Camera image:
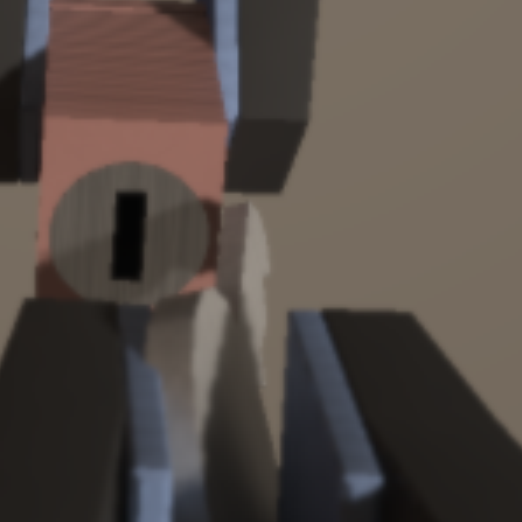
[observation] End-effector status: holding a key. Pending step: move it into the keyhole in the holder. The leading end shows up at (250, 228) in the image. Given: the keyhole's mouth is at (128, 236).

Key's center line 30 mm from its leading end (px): (230, 447)
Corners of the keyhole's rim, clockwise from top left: (115, 190), (147, 191), (142, 281), (110, 280)
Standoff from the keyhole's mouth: 1.1 mm
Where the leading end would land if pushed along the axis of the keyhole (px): (249, 221)
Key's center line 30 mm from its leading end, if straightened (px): (292, 451)

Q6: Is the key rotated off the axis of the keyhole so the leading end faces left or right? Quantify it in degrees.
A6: Right, 8°

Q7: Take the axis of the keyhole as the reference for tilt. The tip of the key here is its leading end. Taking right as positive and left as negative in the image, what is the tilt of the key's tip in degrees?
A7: 8°

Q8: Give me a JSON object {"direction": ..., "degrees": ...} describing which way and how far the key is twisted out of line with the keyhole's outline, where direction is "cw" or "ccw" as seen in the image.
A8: {"direction": "ccw", "degrees": 19}

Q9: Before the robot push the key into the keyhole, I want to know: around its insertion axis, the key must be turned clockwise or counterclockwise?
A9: Clockwise

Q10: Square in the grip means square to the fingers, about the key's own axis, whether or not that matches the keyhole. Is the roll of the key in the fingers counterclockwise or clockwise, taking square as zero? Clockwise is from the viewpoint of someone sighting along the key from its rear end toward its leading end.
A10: Counterclockwise

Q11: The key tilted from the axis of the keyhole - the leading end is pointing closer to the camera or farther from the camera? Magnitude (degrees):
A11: Farther, 1°

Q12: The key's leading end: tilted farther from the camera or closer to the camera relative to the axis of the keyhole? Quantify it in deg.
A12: Farther, 1°
